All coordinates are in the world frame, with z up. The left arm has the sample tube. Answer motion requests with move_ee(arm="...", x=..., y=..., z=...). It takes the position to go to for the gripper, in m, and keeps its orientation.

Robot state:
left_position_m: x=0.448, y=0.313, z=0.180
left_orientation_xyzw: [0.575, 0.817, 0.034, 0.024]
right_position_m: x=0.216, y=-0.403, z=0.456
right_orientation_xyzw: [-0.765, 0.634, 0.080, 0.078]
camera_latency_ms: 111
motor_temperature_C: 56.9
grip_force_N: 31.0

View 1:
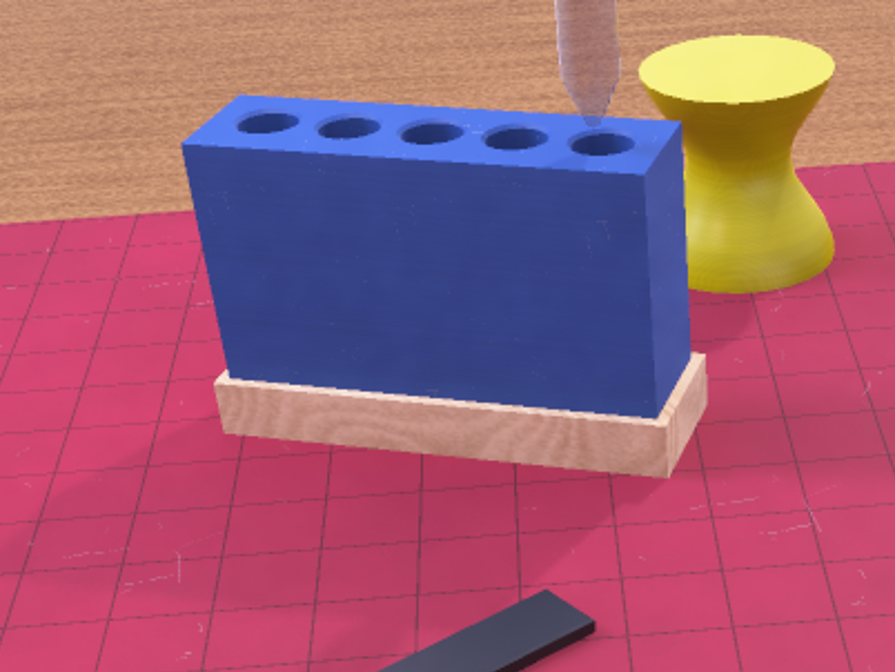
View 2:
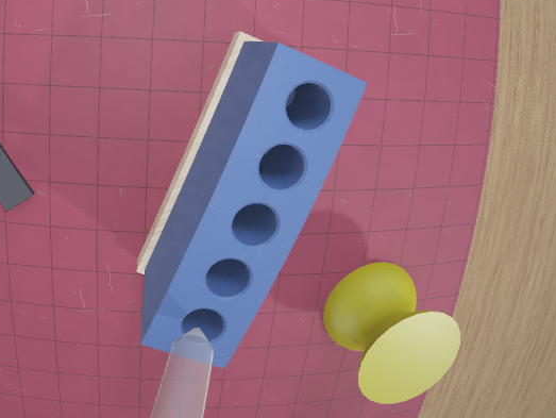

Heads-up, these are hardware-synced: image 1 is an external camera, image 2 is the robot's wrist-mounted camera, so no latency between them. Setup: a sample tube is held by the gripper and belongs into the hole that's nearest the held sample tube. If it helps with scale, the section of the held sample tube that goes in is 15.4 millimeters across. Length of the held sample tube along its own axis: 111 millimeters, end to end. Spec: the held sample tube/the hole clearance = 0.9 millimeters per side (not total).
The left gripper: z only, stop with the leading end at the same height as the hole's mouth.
move_ee(arm="left", x=0.448, y=0.313, z=0.174)
